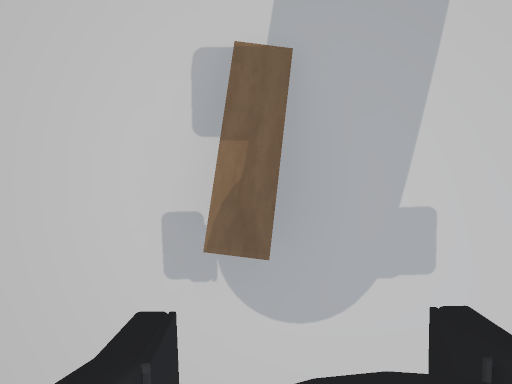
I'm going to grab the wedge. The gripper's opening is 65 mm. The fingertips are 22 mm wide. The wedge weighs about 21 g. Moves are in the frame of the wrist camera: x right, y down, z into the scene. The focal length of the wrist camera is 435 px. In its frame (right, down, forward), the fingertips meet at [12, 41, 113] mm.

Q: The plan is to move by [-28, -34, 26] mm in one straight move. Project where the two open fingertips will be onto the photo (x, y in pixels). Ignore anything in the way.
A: [104, 216] and [307, 212]

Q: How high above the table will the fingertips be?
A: 49 mm

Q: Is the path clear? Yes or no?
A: Yes

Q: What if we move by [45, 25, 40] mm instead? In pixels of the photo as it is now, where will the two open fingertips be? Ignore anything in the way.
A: [324, 379] and [509, 376]

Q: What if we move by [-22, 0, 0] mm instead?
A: [94, 351] and [343, 347]

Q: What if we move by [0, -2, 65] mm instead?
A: [206, 289] and [365, 286]

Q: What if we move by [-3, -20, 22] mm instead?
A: [181, 260] and [390, 256]

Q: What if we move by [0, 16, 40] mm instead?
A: [198, 354] and [382, 351]
